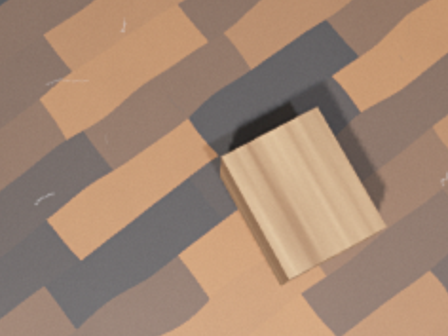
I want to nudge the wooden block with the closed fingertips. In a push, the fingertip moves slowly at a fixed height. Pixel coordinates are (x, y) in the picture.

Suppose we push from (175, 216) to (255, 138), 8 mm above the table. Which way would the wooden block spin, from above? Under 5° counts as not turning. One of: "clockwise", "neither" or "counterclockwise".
clockwise
